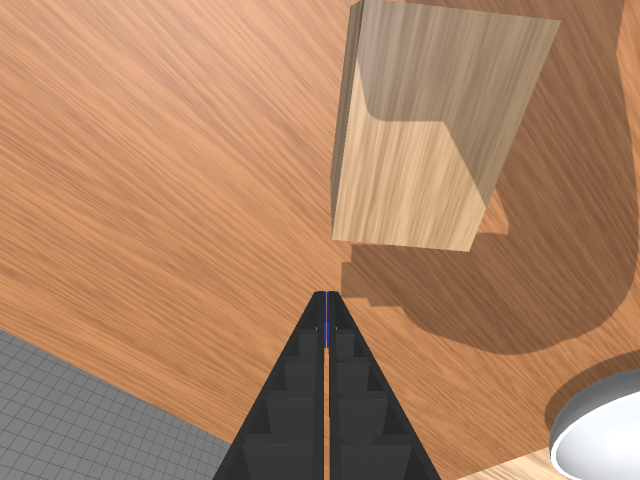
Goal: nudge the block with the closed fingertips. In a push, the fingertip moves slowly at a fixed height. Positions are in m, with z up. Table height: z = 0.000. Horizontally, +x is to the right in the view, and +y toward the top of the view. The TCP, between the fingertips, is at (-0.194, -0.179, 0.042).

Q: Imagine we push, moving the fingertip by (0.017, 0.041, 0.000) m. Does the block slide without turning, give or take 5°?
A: Yes

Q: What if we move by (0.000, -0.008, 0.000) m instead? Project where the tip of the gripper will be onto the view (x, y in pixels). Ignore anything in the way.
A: (326, 319)

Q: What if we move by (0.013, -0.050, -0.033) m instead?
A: (348, 330)

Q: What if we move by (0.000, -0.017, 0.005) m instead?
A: (325, 344)
